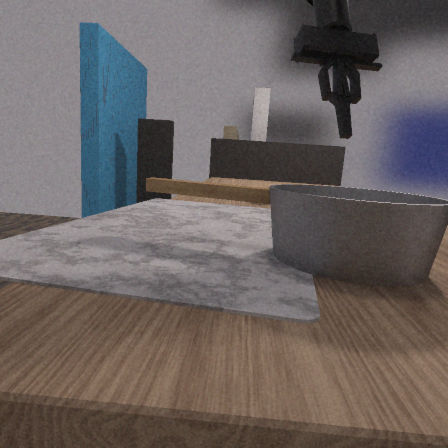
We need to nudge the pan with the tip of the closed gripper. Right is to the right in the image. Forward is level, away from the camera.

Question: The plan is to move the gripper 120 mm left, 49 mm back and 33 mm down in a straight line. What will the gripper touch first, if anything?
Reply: Nothing
